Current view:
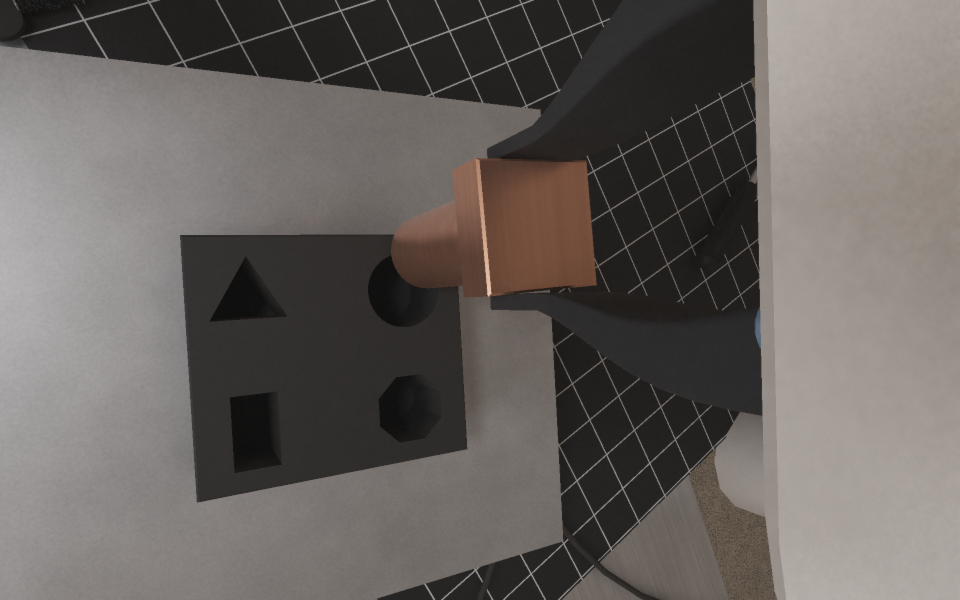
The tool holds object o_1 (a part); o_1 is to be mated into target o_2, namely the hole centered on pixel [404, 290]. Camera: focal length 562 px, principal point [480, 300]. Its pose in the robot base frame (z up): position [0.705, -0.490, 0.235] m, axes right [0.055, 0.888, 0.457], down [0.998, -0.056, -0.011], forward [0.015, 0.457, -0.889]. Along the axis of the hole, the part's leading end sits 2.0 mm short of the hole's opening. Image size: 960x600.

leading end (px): [426, 252]
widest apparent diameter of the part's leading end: 73 px
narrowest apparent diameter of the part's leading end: 67 px
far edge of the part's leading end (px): [458, 247]
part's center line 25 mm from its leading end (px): [463, 243]
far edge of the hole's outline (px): [437, 284]
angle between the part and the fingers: 1.4 degrees
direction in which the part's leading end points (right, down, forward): [-0.46, 0.01, 0.89]
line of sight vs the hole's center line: 19.6 degrees
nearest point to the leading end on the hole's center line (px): [406, 290]
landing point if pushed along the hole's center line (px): [423, 252]
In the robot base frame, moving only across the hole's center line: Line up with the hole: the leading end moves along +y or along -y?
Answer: -y
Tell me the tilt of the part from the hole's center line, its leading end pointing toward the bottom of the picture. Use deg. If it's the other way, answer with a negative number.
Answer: 0.0
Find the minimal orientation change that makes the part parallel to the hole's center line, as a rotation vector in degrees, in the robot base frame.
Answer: [0, 0, 0]
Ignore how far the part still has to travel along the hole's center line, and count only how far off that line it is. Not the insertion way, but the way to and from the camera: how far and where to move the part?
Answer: 8 mm closer to the camera
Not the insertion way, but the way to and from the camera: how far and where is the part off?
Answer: 8 mm too far from the camera
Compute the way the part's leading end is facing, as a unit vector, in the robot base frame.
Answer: [0.00, 0.00, -1.00]
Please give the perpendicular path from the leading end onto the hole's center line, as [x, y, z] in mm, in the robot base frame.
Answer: [10.6, -6.5, 0.0]
